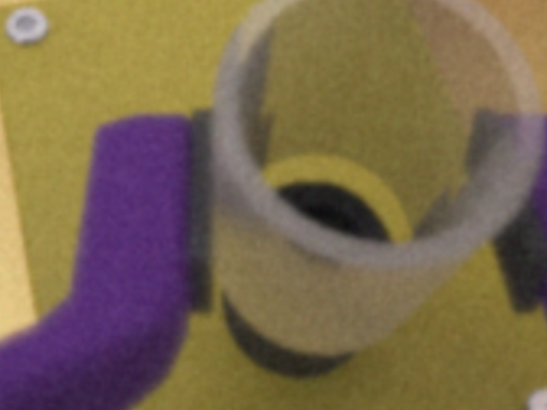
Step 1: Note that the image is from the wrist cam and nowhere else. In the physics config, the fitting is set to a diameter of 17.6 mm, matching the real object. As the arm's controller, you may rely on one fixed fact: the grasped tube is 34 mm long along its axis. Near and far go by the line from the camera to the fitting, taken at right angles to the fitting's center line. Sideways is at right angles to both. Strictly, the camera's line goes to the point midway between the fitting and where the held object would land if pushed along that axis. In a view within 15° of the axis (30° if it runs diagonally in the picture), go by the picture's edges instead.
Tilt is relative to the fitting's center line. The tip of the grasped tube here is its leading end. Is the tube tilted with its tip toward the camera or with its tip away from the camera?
It's tilted 4° with its tip away from the camera.

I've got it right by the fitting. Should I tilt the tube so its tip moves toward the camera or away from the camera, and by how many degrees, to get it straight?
Tip toward the camera, 4°

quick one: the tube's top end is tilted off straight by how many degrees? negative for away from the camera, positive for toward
+4°
